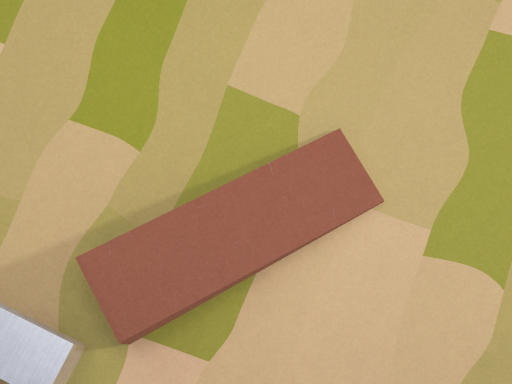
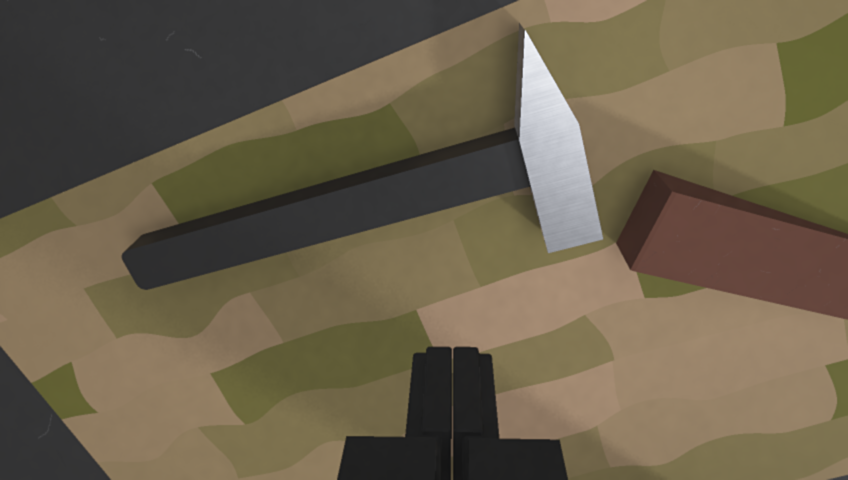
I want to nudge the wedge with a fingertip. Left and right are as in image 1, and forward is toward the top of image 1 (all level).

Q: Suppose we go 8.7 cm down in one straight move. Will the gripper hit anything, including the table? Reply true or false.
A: false
